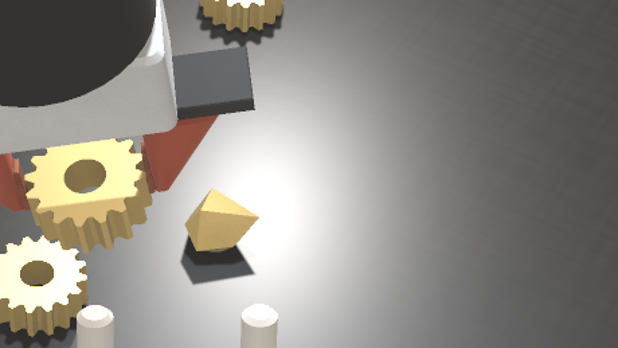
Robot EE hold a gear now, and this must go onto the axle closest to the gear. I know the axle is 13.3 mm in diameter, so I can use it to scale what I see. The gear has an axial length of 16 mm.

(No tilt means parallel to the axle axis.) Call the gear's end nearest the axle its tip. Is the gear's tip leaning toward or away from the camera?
It's leaning away from the camera.
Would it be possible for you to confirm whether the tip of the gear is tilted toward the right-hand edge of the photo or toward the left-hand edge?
It is tilted toward the right-hand edge.
